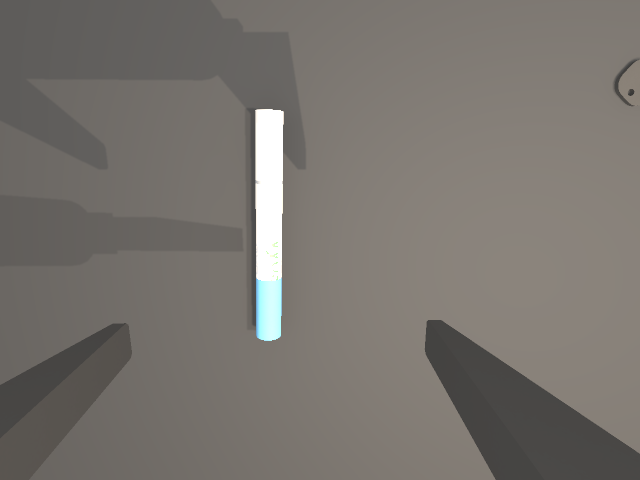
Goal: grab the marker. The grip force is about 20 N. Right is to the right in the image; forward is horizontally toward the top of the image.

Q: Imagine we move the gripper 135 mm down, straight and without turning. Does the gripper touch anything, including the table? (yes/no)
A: yes

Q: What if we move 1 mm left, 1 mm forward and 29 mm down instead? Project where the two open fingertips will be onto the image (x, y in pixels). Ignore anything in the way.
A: (160, 302) and (402, 299)
